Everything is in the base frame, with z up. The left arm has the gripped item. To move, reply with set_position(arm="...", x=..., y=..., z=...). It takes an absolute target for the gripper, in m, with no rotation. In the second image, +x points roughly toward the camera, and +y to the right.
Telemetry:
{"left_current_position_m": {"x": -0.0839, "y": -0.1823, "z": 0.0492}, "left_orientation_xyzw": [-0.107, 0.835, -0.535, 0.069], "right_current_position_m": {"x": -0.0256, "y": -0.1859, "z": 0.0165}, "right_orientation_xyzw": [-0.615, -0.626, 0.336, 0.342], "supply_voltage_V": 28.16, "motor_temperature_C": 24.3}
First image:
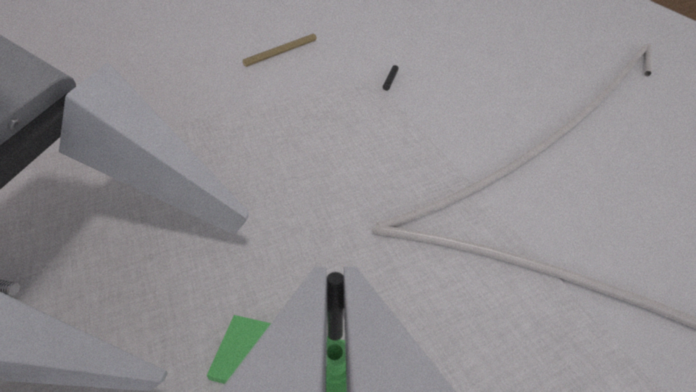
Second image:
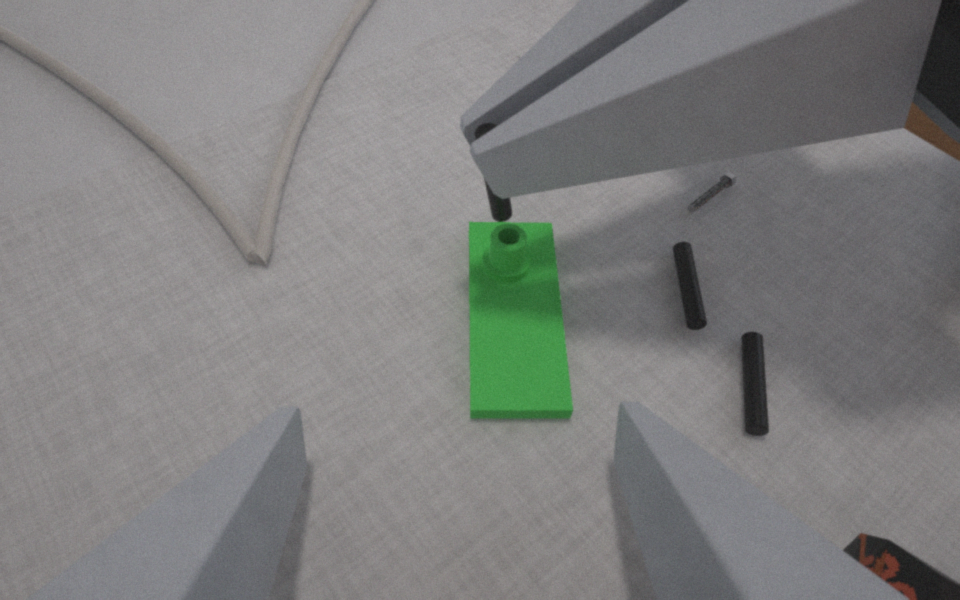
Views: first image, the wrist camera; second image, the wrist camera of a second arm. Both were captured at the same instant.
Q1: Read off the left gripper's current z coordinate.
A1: 0.0492 m
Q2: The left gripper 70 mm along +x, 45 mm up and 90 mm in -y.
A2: set_position(arm="left", x=-0.0139, y=-0.2723, z=0.0942)
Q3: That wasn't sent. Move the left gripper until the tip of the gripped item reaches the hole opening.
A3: set_position(arm="left", x=-0.0843, y=-0.1796, z=0.0395)
